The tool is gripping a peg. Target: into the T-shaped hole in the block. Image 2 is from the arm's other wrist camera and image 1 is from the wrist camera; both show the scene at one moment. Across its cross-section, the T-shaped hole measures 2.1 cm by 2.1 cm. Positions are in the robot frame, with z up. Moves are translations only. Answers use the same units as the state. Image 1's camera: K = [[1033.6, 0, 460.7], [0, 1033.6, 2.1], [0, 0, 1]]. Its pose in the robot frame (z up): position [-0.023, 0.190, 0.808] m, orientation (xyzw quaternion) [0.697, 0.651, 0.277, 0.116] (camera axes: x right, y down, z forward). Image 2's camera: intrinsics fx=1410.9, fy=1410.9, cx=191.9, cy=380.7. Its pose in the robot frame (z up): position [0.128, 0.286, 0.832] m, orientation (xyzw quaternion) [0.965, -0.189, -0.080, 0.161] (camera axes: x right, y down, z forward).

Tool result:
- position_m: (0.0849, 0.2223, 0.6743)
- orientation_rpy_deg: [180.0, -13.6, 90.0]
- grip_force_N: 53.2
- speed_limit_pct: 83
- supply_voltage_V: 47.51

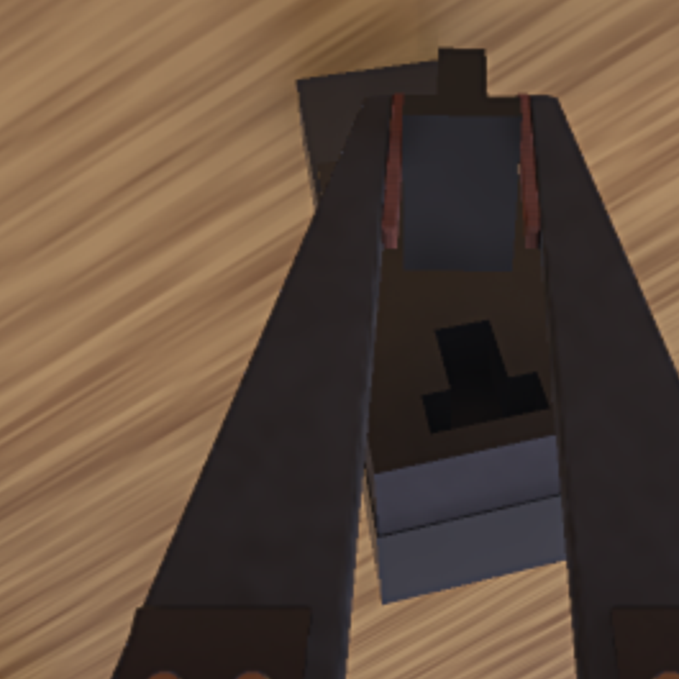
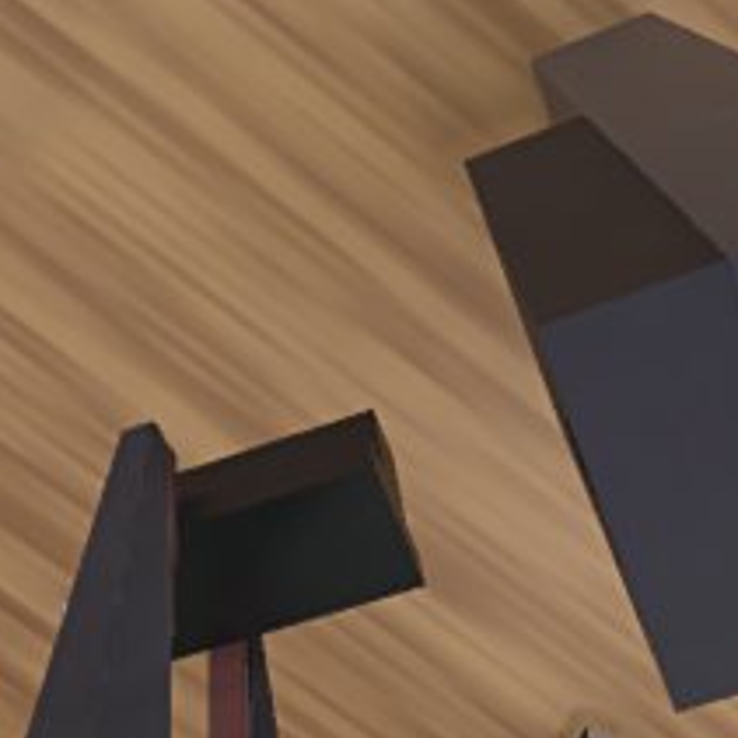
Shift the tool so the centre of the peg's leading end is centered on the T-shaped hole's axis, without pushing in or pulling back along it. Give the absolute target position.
(0.0849, 0.2222, 0.6880)

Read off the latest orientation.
[180.0, -13.6, 90.0]
